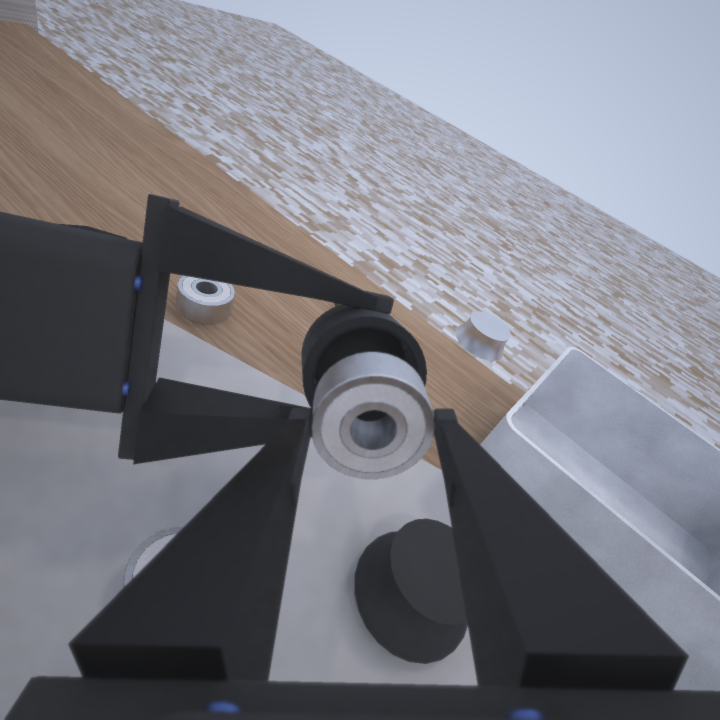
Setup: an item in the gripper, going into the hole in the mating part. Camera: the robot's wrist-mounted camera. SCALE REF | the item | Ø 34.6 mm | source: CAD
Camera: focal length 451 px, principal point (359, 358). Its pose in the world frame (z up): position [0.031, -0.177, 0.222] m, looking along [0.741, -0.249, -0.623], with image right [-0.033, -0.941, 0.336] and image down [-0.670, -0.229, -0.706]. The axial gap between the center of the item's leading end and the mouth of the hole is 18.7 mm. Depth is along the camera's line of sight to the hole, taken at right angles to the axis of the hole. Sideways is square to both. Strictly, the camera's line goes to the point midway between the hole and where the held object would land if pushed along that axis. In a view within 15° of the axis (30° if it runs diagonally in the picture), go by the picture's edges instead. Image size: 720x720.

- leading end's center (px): (370, 403)
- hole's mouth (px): (365, 378)
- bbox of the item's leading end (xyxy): [314, 352, 426, 449]
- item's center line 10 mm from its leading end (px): (372, 421)
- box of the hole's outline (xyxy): [315, 329, 415, 424]
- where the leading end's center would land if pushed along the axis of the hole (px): (361, 383)
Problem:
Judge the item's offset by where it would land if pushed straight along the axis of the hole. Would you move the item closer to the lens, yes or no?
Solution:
Yes
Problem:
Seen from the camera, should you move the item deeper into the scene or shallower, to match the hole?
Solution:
Shallower
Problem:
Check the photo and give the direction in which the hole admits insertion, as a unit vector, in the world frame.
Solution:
[0.90, -0.04, -0.44]
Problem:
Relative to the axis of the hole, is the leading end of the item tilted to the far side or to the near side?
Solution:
near side
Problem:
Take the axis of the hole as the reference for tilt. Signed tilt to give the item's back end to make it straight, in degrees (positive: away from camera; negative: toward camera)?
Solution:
-5°
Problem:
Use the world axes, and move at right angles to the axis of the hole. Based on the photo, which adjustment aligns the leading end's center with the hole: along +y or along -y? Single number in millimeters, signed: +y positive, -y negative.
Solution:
-0.9
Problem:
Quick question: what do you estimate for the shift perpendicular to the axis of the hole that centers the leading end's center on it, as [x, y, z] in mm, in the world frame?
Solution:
[0.9, -0.9, 1.9]
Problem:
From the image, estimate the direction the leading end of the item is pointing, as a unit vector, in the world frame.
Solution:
[0.95, -0.09, -0.29]
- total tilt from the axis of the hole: 10 degrees
